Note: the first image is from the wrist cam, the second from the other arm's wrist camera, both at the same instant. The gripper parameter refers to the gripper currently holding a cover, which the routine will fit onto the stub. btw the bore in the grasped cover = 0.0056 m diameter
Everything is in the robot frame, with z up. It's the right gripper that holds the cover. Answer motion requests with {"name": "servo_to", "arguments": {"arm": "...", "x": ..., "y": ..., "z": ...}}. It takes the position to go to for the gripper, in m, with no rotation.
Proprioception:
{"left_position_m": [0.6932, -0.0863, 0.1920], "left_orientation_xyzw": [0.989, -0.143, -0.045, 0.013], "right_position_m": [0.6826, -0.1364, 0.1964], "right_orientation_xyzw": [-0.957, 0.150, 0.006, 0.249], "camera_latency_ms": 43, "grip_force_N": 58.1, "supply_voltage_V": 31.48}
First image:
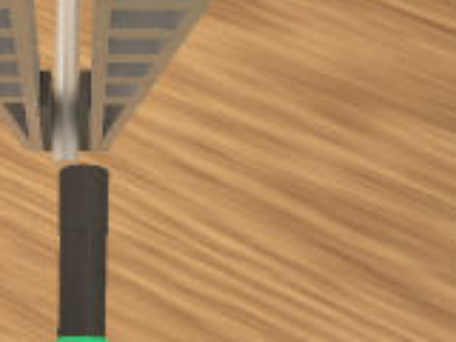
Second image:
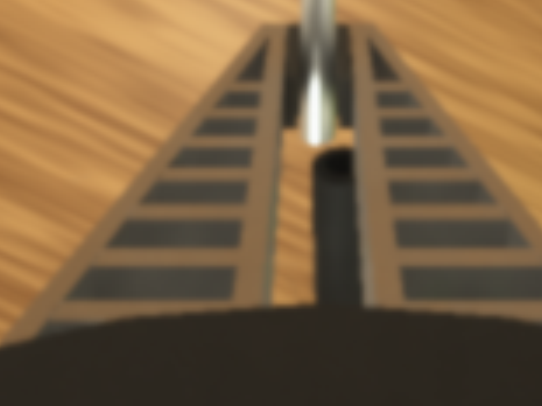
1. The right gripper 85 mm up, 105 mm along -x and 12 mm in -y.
{"name": "servo_to", "arguments": {"arm": "right", "x": 0.5776, "y": -0.1484, "z": 0.2814}}
